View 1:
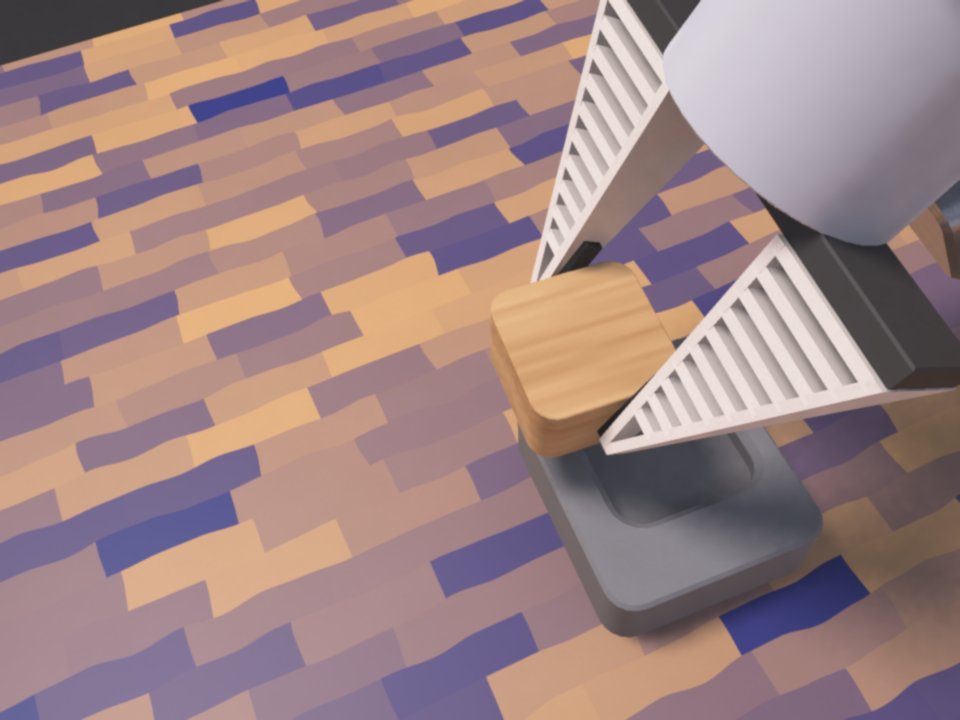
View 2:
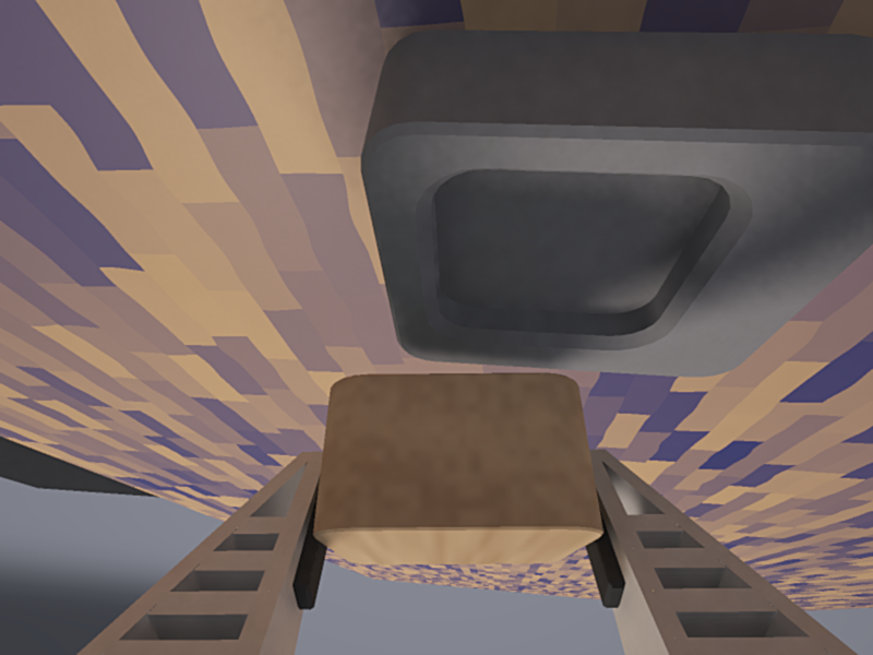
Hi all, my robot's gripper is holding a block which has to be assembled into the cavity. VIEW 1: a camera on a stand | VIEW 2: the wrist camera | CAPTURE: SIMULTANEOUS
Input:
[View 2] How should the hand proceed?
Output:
Tilt the block's rear end 5 degrees to the left, pivoting on its leading end. Shift the block 1.66 cm to the right and 1.68 cm toward the viewer. Then push it straight in.
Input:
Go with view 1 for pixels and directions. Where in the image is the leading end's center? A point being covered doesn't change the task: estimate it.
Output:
(576, 379)
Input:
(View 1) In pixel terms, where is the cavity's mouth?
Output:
(661, 439)
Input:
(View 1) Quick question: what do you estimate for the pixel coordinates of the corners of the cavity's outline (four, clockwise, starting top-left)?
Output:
(562, 405), (691, 359), (767, 475), (627, 529)
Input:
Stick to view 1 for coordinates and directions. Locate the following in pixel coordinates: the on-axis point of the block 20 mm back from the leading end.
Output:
(584, 336)
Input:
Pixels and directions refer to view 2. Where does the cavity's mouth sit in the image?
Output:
(559, 280)
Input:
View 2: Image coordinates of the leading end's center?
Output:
(452, 420)
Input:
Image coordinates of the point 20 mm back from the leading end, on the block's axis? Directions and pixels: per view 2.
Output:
(455, 547)
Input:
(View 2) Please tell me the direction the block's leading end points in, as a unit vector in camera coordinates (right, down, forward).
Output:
[0.00, -0.86, 0.52]
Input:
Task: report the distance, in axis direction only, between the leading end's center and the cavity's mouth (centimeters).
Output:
1.72 cm
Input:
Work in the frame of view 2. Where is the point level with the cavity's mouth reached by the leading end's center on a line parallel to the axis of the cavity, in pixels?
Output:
(459, 332)
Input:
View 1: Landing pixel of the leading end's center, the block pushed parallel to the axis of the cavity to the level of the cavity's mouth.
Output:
(574, 415)
